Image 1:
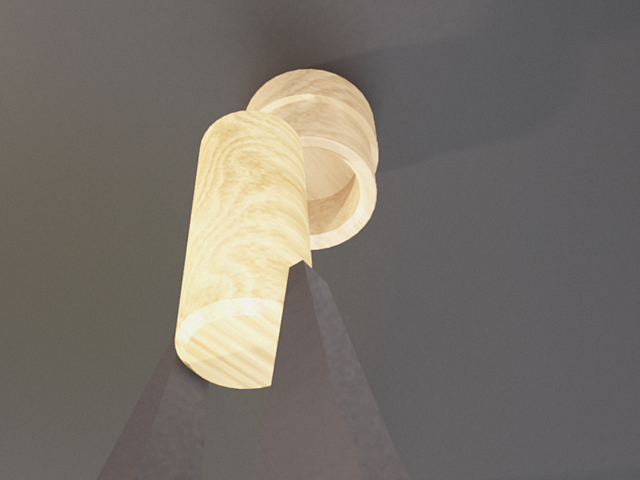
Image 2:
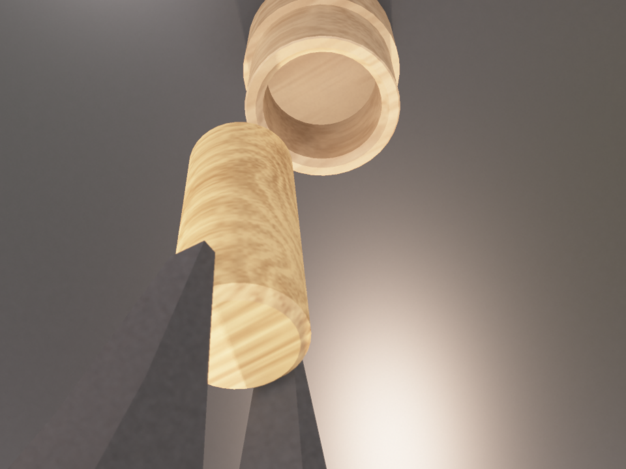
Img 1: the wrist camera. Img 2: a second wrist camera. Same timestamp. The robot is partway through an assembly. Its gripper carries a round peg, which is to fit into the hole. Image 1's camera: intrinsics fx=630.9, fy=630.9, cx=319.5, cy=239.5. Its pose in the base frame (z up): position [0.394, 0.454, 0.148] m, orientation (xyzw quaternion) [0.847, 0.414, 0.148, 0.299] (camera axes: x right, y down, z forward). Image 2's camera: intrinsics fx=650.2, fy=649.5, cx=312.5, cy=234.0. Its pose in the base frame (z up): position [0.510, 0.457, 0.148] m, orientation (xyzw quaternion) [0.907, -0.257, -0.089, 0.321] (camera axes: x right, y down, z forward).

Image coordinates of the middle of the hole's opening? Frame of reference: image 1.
[307, 197]
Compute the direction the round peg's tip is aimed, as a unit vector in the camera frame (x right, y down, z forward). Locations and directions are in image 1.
[-0.06, -0.68, 0.73]
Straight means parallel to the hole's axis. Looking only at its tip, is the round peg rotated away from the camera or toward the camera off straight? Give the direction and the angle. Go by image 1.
Toward the camera, 4°
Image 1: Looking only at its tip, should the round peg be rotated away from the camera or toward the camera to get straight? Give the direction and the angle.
Away from the camera, 4°
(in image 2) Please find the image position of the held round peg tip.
[241, 164]
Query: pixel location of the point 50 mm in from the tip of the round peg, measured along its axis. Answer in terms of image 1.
[248, 300]
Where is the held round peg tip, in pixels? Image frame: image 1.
[252, 150]
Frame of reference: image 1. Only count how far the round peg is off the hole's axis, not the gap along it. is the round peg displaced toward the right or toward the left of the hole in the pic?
toward the left
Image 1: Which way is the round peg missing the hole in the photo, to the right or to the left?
It's missing it to the left.
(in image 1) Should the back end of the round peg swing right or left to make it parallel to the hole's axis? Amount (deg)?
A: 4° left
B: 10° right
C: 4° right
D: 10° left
A
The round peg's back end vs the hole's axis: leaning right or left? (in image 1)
right
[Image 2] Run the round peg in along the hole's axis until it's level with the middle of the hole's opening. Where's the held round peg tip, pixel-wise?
[243, 151]
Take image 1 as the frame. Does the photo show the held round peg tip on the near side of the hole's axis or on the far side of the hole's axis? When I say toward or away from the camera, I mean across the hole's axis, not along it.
near side
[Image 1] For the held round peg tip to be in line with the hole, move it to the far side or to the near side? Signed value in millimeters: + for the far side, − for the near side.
17
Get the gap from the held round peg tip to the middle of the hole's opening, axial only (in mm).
6 mm
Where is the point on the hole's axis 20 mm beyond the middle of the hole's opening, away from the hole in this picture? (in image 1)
[306, 243]
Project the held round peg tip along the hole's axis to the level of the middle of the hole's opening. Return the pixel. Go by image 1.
[254, 138]
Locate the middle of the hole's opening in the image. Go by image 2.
[322, 111]
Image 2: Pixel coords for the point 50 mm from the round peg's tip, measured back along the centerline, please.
[239, 297]
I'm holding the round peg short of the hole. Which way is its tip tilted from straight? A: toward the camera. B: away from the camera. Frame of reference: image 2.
B
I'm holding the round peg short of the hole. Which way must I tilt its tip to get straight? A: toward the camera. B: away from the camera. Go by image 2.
A
